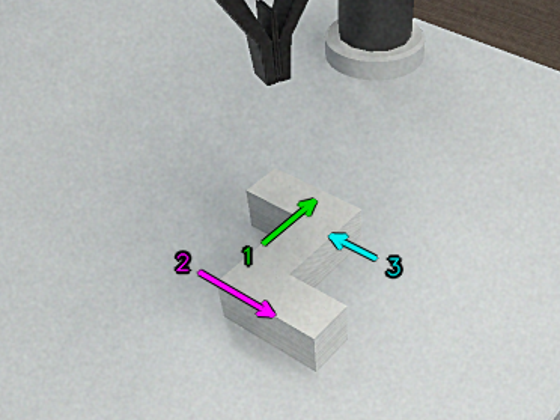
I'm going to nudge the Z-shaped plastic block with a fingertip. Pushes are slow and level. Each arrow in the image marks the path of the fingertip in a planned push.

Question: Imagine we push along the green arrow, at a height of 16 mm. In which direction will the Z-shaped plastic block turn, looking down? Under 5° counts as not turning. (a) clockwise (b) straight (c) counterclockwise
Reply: a
